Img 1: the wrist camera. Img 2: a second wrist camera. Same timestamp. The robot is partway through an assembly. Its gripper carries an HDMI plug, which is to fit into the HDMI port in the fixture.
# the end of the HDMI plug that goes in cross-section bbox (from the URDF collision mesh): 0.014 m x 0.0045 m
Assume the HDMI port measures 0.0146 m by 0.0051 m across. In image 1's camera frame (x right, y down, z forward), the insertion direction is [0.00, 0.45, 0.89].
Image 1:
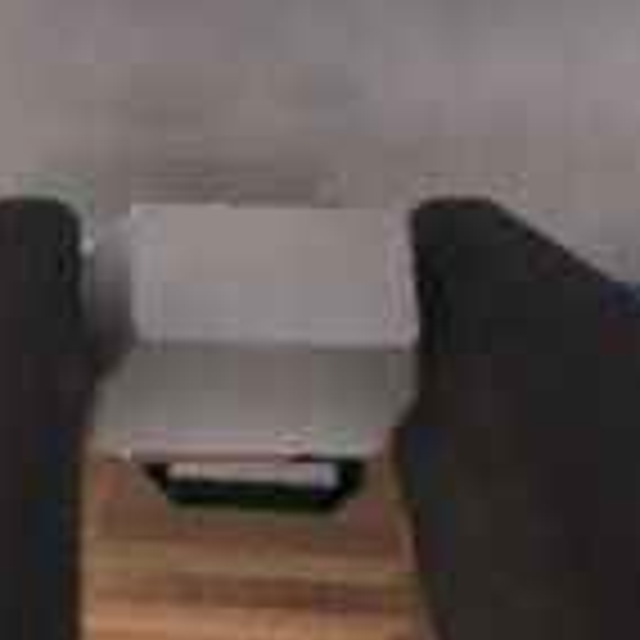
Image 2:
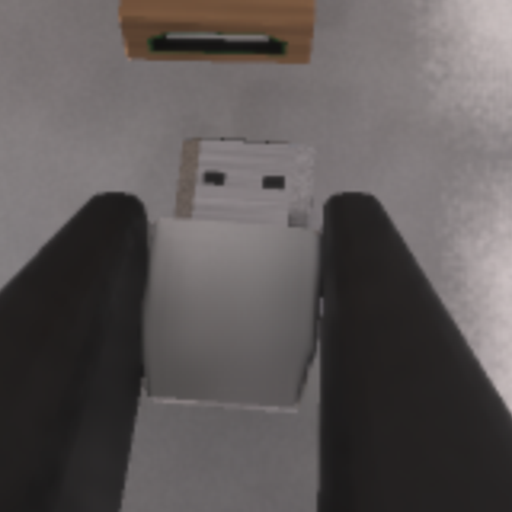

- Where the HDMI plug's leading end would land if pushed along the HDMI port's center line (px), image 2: (252, 44)
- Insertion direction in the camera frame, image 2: [0.00, -0.87, 0.49]
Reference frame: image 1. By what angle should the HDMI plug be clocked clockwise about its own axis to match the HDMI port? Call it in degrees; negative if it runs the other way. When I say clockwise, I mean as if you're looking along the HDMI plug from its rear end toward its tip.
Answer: 3
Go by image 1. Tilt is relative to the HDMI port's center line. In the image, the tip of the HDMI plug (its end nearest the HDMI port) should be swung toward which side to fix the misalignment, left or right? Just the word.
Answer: right
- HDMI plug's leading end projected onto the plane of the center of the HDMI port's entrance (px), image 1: (196, 461)
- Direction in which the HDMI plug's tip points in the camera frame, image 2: [0.07, -0.91, 0.40]
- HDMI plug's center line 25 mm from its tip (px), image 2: (224, 394)
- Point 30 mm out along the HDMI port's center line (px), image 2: (204, 322)
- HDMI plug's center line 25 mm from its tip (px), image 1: (270, 280)
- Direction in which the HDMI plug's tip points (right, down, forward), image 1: [-0.07, 0.54, 0.84]
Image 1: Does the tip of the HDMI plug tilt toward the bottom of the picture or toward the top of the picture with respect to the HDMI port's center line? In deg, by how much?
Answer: Down, 6°
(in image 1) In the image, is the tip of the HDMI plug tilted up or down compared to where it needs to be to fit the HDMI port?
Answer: down
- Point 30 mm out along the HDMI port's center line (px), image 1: (300, 365)
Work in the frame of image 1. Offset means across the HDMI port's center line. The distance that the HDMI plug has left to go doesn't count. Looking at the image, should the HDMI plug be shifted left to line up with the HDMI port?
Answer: No
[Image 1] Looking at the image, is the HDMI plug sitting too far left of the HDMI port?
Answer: Yes
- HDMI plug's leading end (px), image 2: (249, 144)
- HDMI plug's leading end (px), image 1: (207, 427)
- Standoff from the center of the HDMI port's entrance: 11.5 mm
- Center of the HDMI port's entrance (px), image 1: (254, 467)
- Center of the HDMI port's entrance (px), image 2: (217, 43)
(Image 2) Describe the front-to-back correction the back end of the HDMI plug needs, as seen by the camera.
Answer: Leaning toward the camera
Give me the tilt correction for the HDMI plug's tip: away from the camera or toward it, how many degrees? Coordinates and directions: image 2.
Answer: Away from the camera, 6°
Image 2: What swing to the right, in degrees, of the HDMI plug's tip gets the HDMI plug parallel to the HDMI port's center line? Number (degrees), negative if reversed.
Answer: -4
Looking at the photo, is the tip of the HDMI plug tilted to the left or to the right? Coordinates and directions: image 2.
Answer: To the right.
